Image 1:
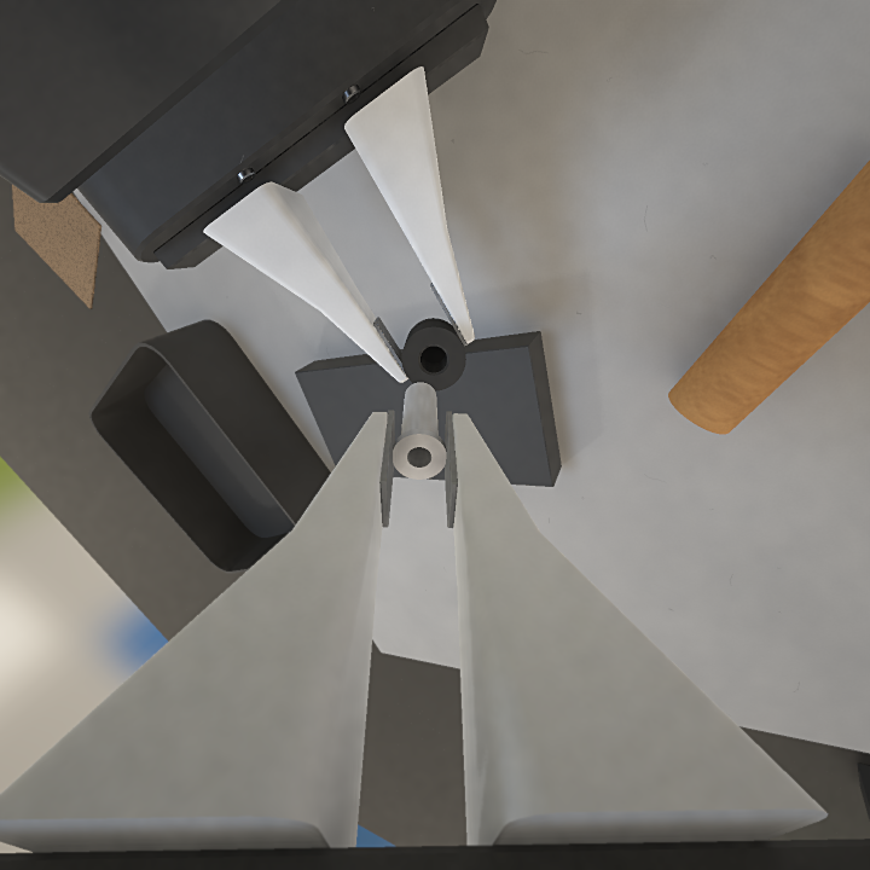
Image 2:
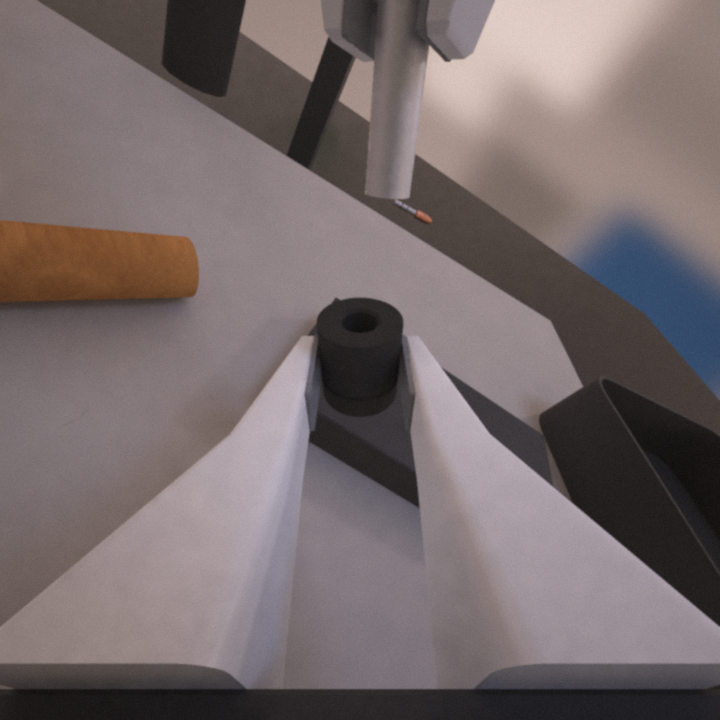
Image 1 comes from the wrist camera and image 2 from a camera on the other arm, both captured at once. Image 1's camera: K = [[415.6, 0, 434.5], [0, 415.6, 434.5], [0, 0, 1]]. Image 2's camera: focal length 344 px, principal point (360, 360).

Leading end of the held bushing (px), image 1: (420, 396)
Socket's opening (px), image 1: (433, 359)
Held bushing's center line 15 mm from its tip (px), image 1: (420, 425)
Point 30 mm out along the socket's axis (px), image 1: (434, 385)
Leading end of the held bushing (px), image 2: (387, 195)
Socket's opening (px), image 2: (359, 320)
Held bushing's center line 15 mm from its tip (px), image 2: (397, 94)
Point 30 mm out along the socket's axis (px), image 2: (359, 180)
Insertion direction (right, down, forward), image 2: [0.00, 0.75, 0.66]
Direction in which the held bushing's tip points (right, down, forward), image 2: [-0.07, 0.83, 0.55]
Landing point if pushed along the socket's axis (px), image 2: (381, 316)
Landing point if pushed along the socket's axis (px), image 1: (422, 371)
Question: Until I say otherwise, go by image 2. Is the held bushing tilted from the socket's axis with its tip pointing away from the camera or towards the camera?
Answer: Towards
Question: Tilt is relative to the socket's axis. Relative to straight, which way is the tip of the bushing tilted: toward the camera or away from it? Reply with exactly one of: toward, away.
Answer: toward
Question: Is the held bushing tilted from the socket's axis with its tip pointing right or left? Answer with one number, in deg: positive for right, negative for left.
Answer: -3.5
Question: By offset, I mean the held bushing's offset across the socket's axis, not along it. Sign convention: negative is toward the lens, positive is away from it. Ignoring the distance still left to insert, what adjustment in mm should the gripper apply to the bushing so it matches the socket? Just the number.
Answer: -1.7
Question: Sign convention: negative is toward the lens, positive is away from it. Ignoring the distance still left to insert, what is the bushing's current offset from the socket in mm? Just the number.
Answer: 1.7
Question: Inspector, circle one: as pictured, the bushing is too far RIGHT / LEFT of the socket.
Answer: Right
